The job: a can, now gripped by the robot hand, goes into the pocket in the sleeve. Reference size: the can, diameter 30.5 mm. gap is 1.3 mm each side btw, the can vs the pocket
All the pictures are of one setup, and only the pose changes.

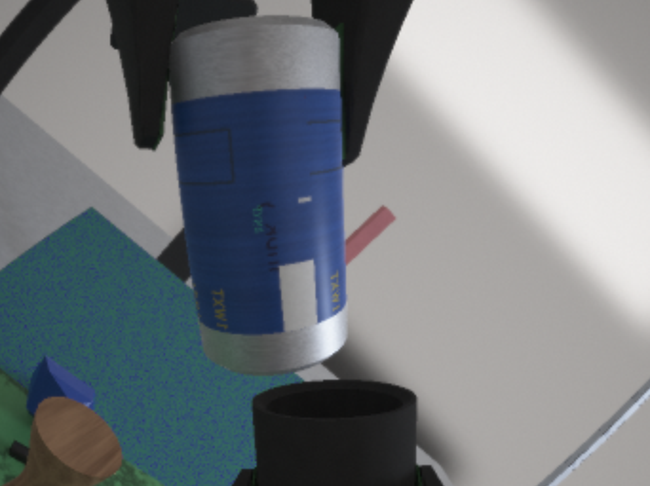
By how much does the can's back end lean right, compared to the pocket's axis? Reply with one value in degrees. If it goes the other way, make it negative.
-2.2
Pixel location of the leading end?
[275, 344]
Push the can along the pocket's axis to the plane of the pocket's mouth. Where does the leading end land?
[279, 410]
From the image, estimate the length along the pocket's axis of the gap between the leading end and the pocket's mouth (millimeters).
14.5 mm

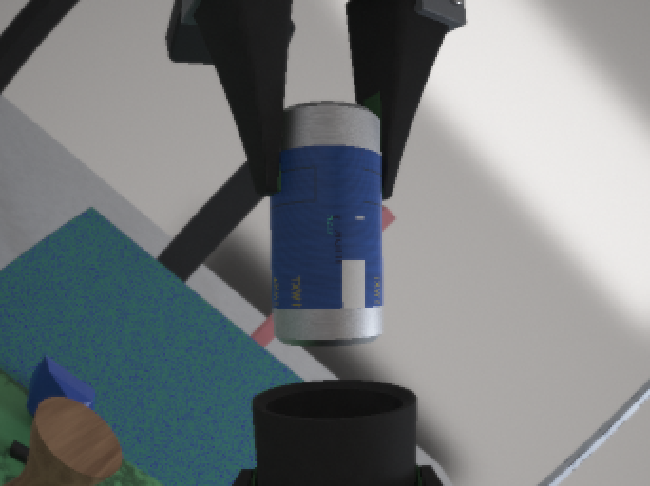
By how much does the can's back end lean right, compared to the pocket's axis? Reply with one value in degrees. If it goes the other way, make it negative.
0.0
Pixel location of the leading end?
[328, 339]
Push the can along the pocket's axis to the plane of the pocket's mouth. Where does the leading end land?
[329, 377]
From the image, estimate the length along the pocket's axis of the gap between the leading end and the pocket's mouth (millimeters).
10.8 mm

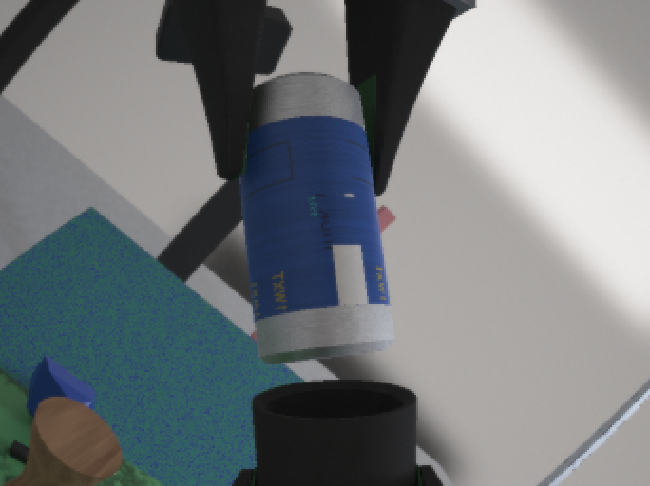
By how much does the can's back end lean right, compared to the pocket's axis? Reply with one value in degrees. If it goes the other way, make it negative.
-5.8
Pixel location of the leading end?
[327, 357]
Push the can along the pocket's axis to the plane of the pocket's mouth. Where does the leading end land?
[329, 403]
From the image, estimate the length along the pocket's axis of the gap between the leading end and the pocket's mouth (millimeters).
10.6 mm

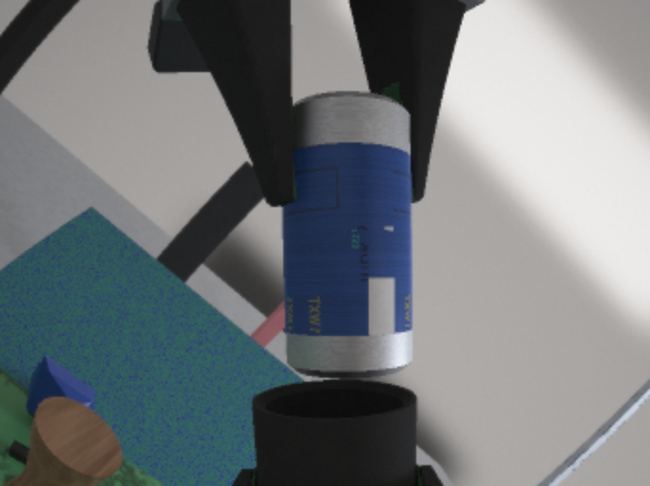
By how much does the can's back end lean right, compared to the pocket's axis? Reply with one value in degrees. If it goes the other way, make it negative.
0.0
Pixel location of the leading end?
[349, 367]
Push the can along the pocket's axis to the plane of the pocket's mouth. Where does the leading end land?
[350, 392]
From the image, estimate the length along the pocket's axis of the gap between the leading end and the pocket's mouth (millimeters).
6.3 mm

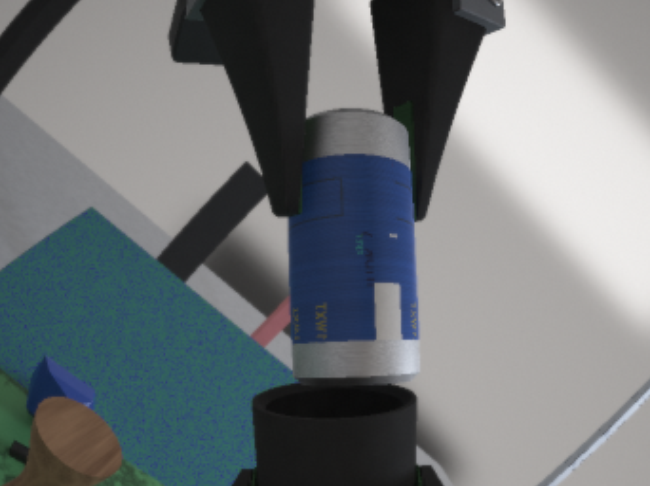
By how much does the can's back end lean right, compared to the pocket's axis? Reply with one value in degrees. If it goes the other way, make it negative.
-1.1
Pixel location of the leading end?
[356, 381]
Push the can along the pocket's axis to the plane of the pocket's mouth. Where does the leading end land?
[356, 394]
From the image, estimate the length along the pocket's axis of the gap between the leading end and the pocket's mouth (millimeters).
3.3 mm

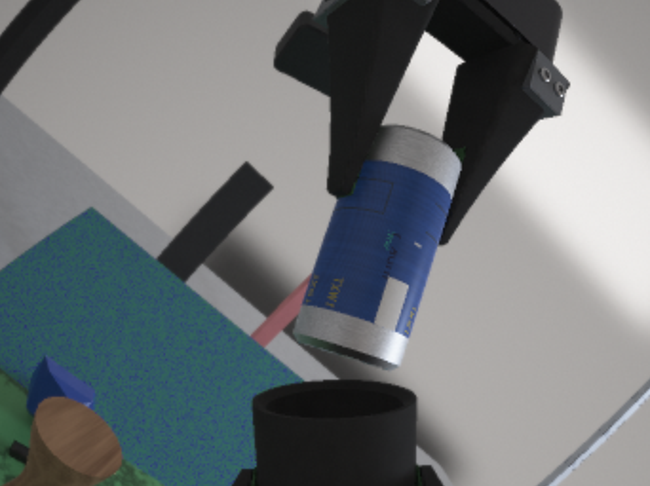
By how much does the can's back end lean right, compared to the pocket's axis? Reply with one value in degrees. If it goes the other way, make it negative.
18.8
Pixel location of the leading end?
[344, 356]
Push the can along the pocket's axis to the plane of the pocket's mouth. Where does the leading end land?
[344, 380]
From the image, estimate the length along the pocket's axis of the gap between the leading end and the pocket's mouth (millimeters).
6.8 mm

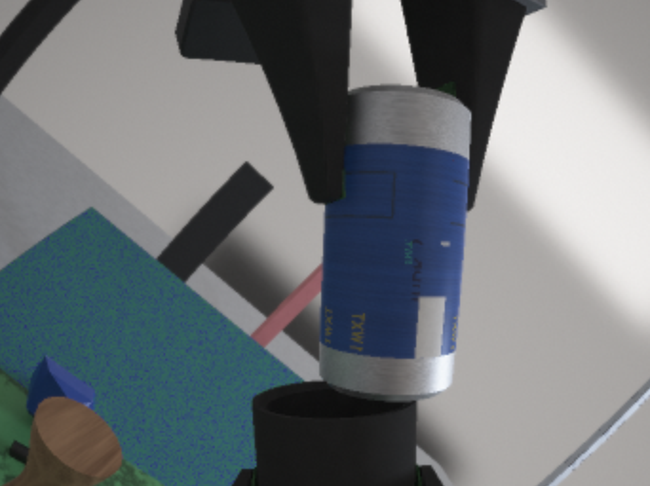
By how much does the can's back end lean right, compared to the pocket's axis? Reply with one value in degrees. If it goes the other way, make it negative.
3.6
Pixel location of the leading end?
[385, 383]
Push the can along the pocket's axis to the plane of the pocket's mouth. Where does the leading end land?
[385, 400]
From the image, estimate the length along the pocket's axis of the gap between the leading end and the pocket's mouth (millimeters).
4.0 mm

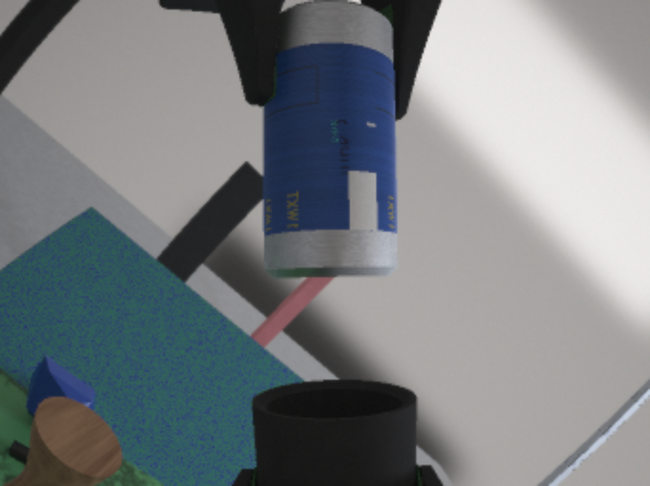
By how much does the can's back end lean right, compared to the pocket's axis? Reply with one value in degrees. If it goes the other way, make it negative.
0.0
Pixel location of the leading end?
[331, 276]
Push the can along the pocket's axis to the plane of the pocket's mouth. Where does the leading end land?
[334, 396]
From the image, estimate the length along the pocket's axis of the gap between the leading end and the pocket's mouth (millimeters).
28.5 mm
